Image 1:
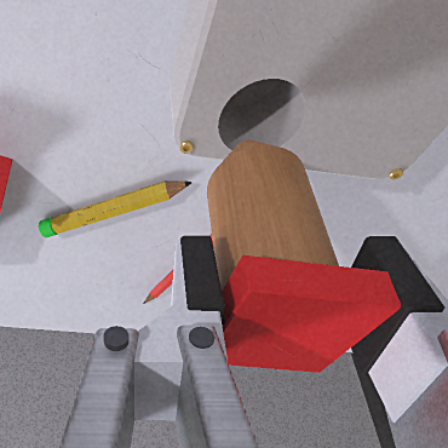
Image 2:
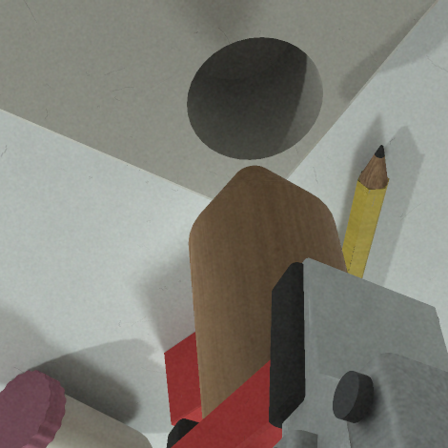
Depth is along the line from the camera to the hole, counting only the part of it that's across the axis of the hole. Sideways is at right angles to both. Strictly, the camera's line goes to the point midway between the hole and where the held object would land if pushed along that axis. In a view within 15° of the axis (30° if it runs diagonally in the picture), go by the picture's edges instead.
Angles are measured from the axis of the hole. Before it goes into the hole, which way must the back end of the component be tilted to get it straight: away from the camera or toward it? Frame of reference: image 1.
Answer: The back end must be tilted 2° away from the camera.
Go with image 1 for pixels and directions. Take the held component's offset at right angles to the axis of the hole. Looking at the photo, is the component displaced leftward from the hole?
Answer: Yes
